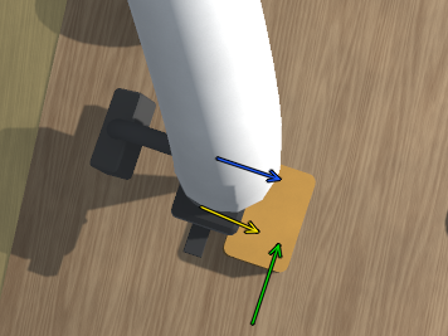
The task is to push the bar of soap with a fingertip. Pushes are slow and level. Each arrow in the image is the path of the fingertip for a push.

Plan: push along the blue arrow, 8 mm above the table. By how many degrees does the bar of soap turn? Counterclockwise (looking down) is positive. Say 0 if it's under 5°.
-30
